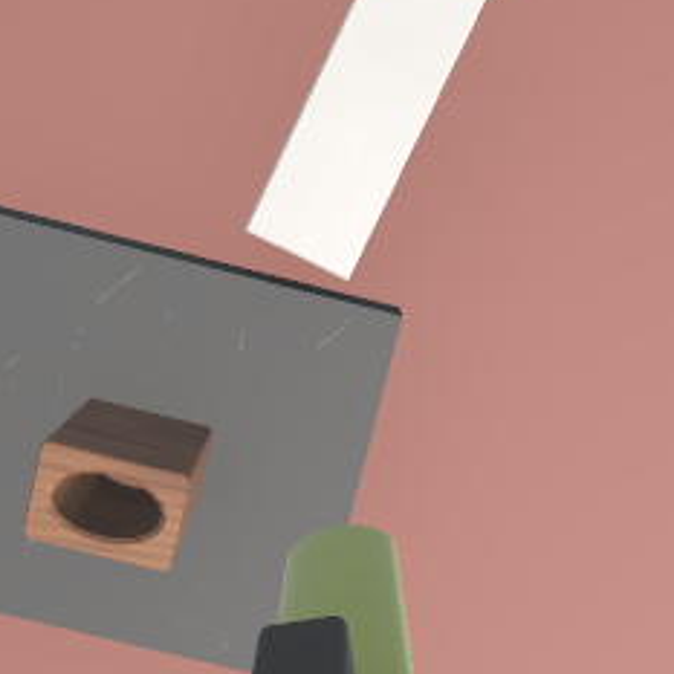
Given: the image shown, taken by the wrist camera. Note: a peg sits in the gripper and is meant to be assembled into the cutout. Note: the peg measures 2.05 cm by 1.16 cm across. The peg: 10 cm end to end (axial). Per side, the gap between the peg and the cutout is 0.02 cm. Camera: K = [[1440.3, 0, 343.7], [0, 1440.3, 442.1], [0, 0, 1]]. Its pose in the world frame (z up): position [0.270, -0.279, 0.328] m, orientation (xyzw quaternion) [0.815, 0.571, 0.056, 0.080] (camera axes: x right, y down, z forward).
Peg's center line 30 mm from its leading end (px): [341, 604]
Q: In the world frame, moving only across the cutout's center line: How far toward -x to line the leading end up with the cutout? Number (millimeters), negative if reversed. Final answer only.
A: 23.5
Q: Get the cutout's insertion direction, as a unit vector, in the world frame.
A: [0.00, 0.00, -1.00]
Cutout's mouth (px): [105, 506]
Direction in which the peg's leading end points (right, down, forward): [0.00, -0.19, 0.98]
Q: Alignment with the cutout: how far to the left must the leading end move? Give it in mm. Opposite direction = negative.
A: 44.3
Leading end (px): [341, 555]
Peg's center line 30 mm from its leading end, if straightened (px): [341, 604]
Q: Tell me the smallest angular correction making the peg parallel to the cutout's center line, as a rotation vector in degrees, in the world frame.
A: [0, 0, 0]
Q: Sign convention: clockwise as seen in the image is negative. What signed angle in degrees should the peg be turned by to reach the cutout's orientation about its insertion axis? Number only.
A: -23
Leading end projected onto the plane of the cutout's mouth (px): [341, 554]
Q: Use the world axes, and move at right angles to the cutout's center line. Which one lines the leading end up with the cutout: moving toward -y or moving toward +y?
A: -y
